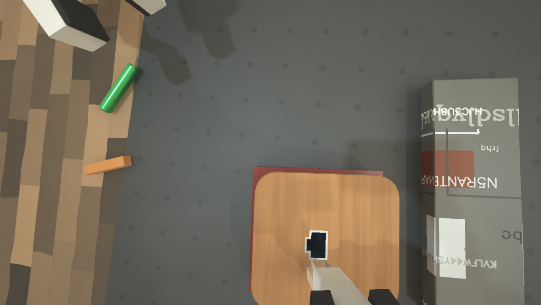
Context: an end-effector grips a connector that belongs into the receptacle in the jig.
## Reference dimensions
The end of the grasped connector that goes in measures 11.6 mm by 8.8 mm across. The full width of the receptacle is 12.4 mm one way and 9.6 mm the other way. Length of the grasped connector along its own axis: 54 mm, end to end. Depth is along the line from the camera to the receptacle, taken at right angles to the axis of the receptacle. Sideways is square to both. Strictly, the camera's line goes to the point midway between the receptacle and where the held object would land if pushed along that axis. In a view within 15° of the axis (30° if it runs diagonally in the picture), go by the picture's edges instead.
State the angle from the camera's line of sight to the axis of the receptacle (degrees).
22.4°
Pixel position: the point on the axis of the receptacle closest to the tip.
(321, 249)
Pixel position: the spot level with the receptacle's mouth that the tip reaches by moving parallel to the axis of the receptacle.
(315, 266)
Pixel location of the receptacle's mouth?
(318, 245)
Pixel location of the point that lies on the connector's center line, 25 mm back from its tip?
(334, 298)
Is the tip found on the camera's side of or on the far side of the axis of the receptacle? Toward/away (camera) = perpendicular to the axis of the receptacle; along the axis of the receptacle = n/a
far side
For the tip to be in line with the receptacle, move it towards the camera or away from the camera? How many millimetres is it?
towards, 8 mm
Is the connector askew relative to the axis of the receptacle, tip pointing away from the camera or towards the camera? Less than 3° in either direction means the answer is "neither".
away
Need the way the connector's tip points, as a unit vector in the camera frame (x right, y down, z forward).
[-0.02, 0.14, 0.99]
